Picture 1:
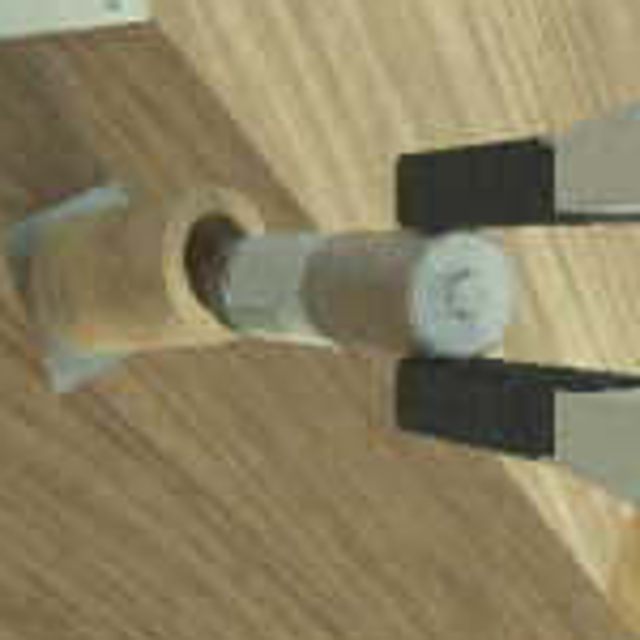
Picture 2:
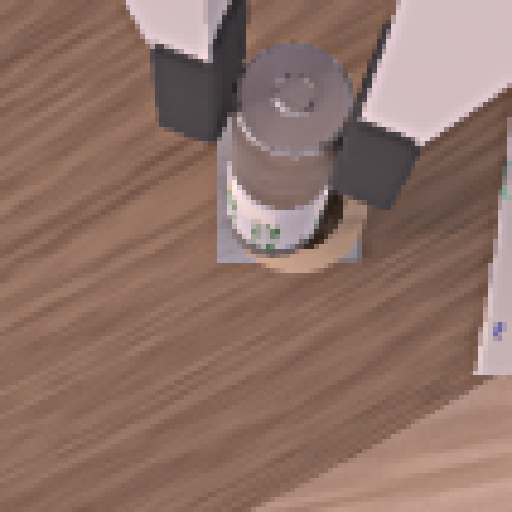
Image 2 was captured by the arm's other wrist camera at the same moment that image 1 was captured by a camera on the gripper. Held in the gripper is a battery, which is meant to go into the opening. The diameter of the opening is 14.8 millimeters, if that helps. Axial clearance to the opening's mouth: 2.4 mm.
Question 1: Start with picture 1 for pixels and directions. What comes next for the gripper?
Swing the battery's back end 4° up in the image and 20° farther from the camera, pivoting on its leading end. Move the battery 0.004 m up in the image and 0.002 m closer to the camera. Then slide it straight in.
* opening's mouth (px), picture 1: (221, 263)
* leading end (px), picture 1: (248, 284)
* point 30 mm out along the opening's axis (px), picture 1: (391, 236)
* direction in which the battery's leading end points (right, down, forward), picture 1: [-0.49, 0.00, 0.87]
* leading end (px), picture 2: (272, 213)
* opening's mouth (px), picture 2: (297, 203)
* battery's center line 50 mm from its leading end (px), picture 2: (294, 97)
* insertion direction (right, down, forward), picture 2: [0.01, 0.01, 1.00]
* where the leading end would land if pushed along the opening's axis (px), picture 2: (272, 211)
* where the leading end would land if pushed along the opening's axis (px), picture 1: (236, 286)
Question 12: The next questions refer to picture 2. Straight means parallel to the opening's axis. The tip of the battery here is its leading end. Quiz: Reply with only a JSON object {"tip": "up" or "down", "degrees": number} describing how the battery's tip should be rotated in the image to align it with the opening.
{"tip": "up", "degrees": 21}
